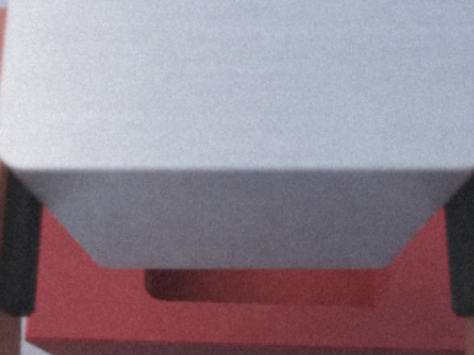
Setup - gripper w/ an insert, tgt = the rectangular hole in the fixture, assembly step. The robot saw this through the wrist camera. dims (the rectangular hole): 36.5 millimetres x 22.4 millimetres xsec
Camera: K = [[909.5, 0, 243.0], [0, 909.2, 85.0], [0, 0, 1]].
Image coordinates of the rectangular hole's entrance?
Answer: [269, 228]
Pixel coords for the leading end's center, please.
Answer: [243, 179]
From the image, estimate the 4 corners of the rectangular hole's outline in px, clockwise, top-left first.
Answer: [152, 152], [387, 160], [392, 308], [142, 300]
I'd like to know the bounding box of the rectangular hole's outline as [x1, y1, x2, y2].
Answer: [142, 152, 392, 308]
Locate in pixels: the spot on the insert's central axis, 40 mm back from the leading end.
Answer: [243, 46]
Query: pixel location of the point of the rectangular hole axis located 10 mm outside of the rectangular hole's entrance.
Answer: [273, 212]
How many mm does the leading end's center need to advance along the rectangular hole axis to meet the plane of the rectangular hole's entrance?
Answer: Can't tell exactly when looking along the axis: about 26 to 41 mm. A side view would help.
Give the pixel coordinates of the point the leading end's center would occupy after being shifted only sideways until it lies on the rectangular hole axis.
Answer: [285, 171]
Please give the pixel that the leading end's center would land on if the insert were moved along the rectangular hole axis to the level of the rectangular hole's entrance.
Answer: [236, 234]
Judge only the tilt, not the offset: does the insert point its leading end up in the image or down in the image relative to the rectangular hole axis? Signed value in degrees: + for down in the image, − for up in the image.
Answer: -0.7
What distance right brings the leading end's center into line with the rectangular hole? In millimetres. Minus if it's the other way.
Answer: +5
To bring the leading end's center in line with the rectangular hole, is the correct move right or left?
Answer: Right
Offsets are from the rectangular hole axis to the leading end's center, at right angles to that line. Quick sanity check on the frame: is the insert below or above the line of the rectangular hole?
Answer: Below
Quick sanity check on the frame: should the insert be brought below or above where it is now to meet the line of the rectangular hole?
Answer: Above
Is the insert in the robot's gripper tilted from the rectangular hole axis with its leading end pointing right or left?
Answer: Right
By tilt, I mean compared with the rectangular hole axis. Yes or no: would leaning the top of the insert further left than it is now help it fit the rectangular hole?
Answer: no
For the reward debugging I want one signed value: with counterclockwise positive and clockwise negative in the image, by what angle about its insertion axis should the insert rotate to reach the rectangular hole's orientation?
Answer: -1.5°
